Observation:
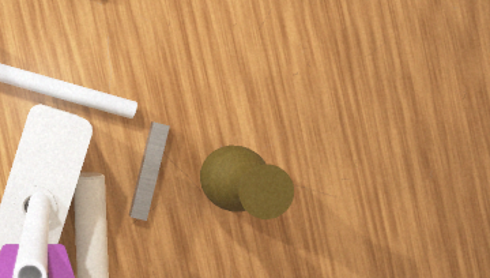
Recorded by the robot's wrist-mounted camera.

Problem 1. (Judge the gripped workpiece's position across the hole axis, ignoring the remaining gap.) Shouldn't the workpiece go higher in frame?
No
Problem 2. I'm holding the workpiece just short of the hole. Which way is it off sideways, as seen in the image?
Right.
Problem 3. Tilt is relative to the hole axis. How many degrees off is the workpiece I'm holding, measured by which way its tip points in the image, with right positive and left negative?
2°
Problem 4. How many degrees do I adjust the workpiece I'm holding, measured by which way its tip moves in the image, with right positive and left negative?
-2°
